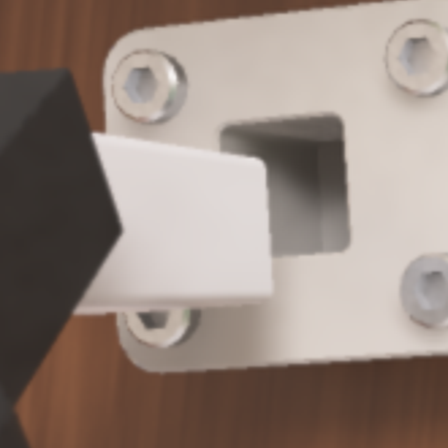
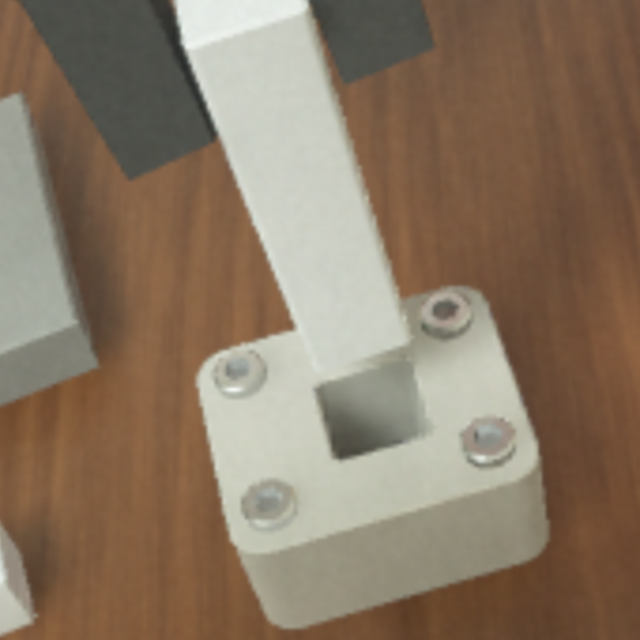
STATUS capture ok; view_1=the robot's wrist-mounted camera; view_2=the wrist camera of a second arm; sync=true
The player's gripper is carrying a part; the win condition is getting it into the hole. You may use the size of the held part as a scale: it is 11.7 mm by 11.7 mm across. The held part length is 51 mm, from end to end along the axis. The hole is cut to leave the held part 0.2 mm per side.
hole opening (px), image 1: (281, 188)
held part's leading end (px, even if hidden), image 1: (204, 235)
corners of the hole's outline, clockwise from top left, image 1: (215, 126), (340, 113), (348, 251), (223, 261)
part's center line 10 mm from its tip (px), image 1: (130, 231)
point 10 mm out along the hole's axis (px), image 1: (212, 181)
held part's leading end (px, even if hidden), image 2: (354, 322)
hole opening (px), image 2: (372, 407)
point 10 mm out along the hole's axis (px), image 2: (359, 356)
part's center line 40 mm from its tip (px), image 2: (266, 73)
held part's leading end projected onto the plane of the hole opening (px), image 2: (368, 378)
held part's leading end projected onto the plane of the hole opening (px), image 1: (279, 238)
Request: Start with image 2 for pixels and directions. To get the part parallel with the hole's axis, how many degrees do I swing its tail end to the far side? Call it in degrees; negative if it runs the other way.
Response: 0
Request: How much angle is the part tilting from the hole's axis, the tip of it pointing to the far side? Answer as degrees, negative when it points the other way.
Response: 0
